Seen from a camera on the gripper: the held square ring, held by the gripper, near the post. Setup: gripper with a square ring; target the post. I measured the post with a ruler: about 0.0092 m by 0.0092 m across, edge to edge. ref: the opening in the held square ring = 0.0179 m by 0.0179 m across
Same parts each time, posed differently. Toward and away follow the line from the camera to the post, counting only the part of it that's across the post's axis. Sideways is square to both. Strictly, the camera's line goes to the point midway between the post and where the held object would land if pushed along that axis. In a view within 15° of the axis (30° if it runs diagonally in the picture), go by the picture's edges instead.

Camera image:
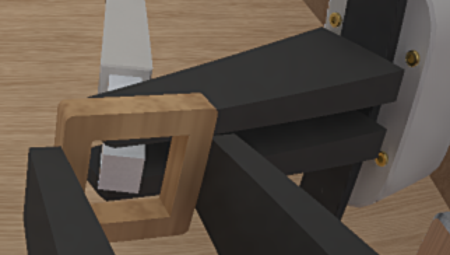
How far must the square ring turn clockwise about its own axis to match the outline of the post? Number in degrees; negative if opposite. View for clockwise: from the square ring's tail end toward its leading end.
-1
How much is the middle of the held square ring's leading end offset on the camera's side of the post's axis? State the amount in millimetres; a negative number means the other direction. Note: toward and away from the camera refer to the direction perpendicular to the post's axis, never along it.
13.5
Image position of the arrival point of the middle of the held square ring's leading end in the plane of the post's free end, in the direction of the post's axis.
(125, 120)

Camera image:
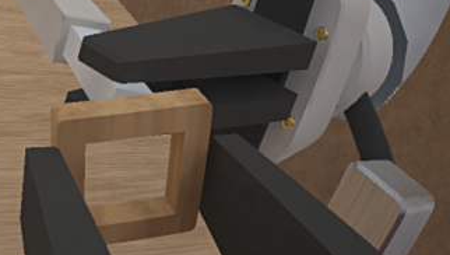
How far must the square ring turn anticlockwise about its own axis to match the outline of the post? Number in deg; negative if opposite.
-16
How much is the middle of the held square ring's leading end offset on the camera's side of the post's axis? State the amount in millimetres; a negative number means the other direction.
6.7
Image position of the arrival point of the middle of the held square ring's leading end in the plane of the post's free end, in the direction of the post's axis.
(90, 104)

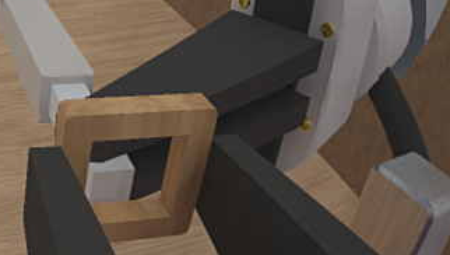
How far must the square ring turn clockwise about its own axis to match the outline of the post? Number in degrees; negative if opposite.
0
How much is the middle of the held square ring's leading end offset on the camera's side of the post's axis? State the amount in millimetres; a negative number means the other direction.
13.6
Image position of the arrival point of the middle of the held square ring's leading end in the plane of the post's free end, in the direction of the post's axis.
(106, 132)

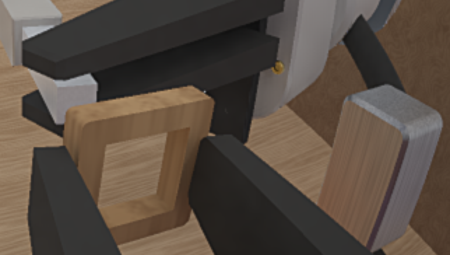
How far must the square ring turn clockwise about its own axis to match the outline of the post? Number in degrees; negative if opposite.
-2
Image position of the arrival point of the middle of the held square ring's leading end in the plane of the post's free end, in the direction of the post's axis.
(84, 100)

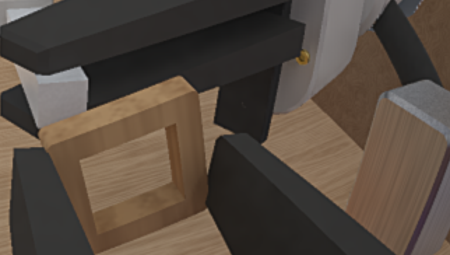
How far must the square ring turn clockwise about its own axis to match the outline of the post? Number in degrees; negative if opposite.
16
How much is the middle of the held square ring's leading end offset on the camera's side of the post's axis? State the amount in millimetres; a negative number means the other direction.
-13.3
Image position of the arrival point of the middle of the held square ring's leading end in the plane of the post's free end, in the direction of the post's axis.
(113, 143)

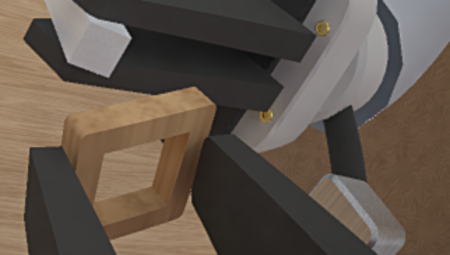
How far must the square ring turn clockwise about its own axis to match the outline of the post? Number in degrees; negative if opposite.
22
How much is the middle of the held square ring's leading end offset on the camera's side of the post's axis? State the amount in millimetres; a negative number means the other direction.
-14.9
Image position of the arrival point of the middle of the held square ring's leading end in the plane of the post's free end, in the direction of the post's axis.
(104, 116)

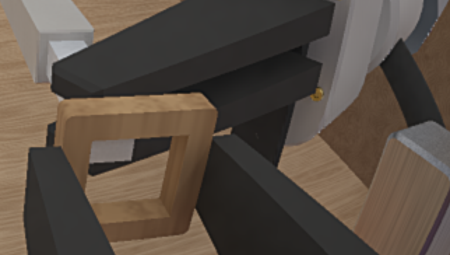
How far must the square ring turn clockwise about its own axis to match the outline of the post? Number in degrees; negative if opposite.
0
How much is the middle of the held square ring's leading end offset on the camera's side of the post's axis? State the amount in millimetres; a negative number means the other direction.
0.0
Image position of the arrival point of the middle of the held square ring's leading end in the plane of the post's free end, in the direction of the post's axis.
(112, 141)
